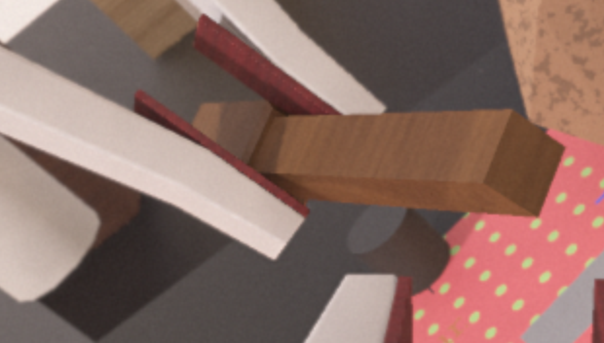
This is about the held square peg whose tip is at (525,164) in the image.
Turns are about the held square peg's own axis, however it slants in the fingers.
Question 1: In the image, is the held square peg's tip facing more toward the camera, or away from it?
toward

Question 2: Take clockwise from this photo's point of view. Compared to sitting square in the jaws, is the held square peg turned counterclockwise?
yes
